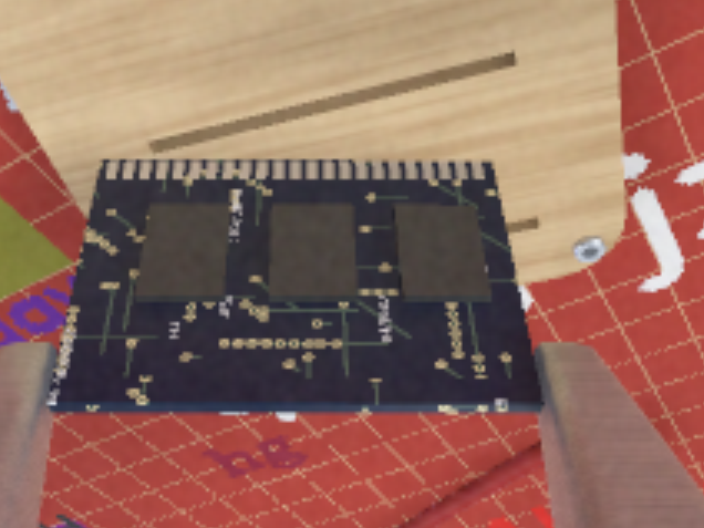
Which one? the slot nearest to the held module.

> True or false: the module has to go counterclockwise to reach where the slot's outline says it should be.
True.
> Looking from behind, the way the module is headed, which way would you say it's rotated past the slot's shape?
Clockwise.
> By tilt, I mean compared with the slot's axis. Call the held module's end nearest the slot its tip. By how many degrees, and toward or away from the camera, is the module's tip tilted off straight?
3 degrees, away from the camera.
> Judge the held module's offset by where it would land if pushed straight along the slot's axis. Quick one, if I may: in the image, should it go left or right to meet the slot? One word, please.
right
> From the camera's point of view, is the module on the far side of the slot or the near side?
The far side
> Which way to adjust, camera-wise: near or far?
Near.
